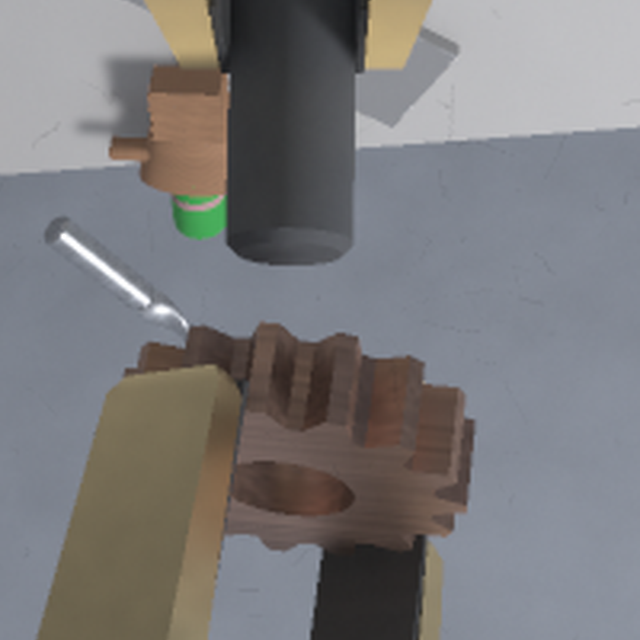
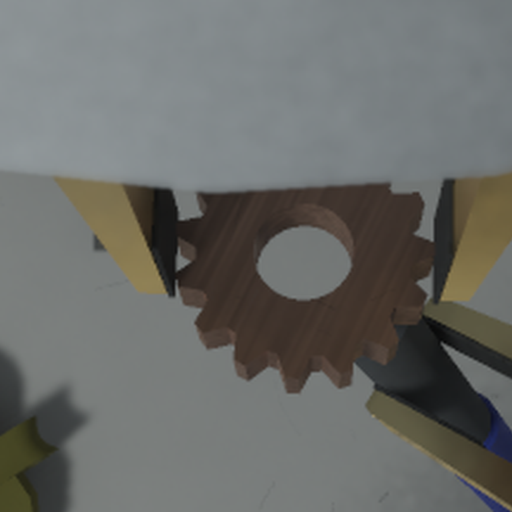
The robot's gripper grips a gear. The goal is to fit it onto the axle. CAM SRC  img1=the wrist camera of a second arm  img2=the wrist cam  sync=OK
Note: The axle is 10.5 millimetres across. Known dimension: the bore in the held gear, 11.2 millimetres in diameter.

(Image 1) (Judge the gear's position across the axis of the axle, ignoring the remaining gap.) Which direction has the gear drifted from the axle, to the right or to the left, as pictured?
It has drifted to the right.

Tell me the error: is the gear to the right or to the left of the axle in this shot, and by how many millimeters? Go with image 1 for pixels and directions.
To the right, 0.9 millimeters

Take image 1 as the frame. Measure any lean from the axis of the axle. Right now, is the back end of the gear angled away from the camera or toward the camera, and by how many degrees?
Toward the camera, 16 degrees

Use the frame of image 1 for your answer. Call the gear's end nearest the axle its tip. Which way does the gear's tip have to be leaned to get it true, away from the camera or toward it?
Toward

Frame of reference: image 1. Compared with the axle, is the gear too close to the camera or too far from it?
Too far

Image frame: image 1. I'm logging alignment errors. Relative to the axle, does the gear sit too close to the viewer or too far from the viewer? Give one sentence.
It sits too far from the viewer.
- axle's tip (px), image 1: [289, 254]
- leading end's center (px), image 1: [298, 405]
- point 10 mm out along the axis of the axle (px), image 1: [287, 376]
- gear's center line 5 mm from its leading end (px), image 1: [289, 461]
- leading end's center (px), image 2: [304, 272]
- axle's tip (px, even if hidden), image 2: [366, 314]
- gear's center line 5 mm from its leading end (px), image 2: [303, 258]
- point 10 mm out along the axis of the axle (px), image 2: [343, 287]
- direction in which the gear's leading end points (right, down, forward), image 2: [0.02, 0.16, 0.99]
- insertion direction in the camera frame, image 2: [0.32, 0.20, 0.93]
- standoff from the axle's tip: 11.7 mm
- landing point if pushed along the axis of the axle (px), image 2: [333, 304]
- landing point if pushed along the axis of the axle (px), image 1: [300, 266]
